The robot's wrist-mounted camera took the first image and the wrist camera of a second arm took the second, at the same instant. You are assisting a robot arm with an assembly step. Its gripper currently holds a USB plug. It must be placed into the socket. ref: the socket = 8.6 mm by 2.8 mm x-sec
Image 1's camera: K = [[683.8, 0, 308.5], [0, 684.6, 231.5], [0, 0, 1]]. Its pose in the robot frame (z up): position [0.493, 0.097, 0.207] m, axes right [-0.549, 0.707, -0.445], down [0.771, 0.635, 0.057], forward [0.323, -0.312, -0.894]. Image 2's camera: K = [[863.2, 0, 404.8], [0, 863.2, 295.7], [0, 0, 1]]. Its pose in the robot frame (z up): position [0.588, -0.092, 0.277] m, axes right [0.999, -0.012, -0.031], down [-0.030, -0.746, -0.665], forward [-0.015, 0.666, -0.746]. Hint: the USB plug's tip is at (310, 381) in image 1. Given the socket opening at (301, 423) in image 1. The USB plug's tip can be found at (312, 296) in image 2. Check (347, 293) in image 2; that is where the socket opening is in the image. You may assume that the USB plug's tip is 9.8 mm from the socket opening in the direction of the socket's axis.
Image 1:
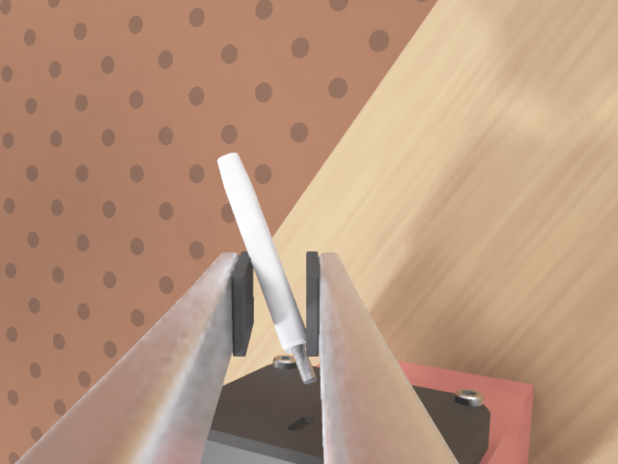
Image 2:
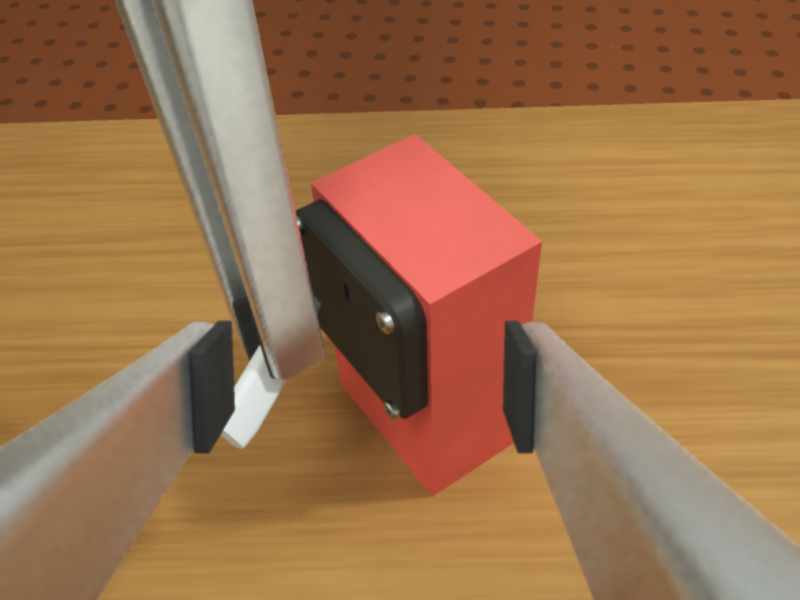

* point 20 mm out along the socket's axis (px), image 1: (306, 324)
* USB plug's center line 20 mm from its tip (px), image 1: (275, 286)
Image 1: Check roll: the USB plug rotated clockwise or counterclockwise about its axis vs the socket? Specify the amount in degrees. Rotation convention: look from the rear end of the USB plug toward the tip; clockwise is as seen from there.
27° counterclockwise
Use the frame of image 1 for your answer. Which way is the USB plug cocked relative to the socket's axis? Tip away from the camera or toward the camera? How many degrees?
22° toward
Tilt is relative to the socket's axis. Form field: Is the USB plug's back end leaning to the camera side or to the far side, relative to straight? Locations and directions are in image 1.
The back end leans 22° to the far side.
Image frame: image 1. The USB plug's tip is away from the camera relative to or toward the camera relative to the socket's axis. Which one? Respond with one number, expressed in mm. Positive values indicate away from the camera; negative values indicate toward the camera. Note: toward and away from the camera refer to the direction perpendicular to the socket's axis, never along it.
-4
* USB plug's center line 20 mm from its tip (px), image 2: (279, 351)
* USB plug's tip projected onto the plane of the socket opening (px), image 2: (340, 281)
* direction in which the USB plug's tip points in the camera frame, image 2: [0.40, -0.77, 0.50]
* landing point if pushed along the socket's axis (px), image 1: (307, 431)
